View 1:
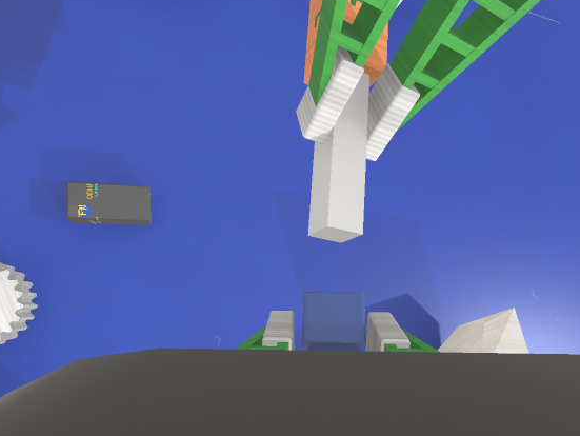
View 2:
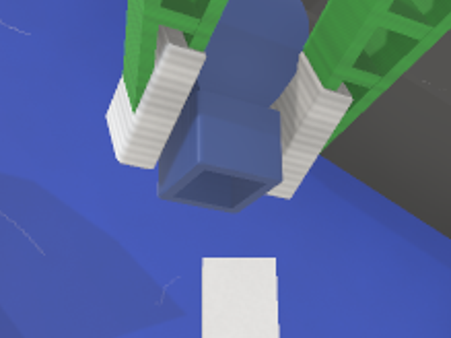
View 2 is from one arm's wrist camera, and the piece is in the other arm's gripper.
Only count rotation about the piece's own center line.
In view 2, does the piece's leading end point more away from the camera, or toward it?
Toward
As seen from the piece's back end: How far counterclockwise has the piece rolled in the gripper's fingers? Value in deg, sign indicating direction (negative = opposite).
0
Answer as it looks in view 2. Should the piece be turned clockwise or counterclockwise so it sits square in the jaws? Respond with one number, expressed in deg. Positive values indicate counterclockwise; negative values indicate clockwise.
0
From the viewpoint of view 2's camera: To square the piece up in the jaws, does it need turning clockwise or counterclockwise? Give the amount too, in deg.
0°
